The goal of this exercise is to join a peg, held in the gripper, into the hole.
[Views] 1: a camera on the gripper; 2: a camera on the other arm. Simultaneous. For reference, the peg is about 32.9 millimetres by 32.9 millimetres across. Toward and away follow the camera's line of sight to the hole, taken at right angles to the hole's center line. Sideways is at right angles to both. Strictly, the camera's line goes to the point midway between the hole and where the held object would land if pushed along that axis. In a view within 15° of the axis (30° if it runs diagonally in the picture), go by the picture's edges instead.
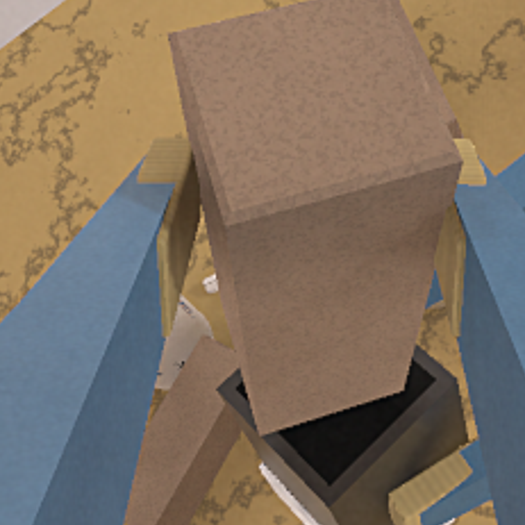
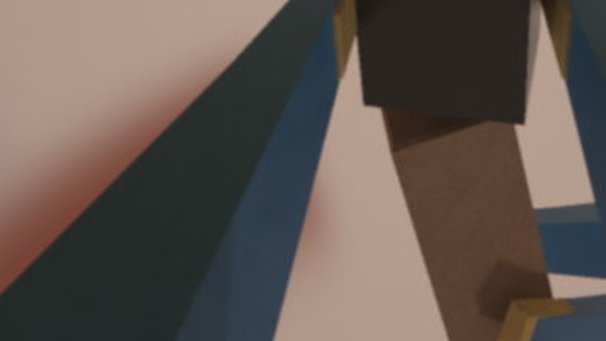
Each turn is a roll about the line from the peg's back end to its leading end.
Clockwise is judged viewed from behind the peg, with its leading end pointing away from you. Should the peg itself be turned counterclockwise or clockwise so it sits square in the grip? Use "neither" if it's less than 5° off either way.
clockwise

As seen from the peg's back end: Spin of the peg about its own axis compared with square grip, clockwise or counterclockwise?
counterclockwise

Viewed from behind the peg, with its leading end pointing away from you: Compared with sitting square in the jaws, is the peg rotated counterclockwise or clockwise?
counterclockwise
